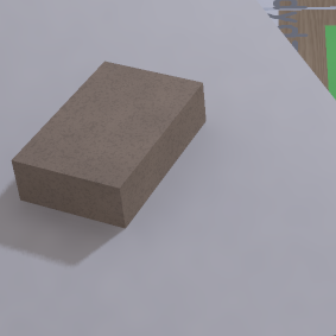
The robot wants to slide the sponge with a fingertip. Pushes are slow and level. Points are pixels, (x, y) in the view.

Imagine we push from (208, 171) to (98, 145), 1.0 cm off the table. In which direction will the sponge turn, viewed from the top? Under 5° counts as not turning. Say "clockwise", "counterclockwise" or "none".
clockwise
